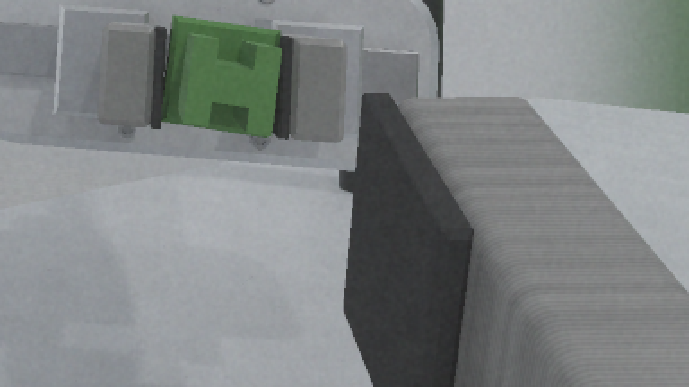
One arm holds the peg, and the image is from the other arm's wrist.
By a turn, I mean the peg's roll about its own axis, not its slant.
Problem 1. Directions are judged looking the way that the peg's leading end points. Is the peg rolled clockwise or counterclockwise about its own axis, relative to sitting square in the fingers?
Counterclockwise
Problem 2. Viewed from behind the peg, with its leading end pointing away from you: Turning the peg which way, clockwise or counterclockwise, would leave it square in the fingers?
Clockwise
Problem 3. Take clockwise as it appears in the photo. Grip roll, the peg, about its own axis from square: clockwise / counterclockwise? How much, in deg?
Clockwise, 4.2°
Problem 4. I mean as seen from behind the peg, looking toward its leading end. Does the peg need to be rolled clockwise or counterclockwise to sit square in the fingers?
Clockwise
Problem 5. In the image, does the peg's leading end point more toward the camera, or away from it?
Toward
